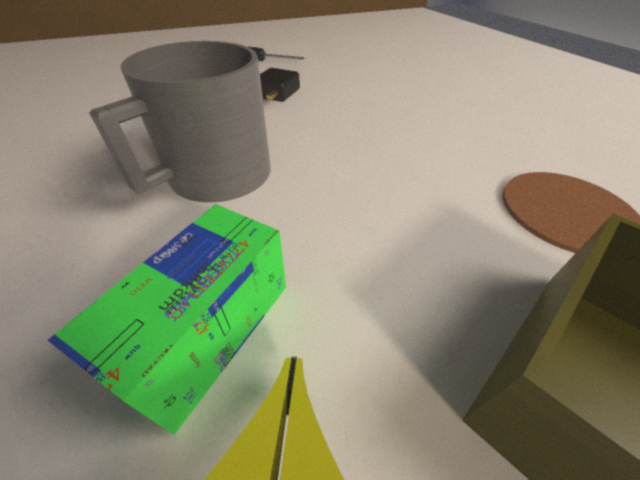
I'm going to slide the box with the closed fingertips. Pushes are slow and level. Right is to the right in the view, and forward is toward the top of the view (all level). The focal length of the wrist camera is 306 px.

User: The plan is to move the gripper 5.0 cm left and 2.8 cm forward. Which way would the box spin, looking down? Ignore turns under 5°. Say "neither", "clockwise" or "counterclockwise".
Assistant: neither
